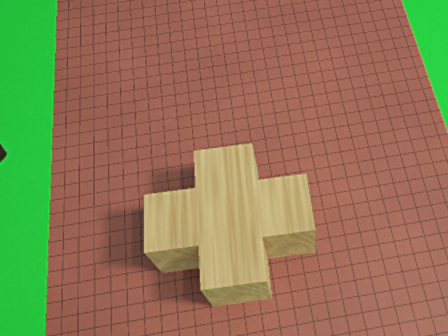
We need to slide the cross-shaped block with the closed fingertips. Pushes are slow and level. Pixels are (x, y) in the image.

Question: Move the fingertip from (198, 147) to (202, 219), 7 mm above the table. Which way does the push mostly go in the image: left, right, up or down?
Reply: down

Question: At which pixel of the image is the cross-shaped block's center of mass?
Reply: (232, 224)

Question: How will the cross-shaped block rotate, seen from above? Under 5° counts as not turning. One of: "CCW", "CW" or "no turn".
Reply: CCW
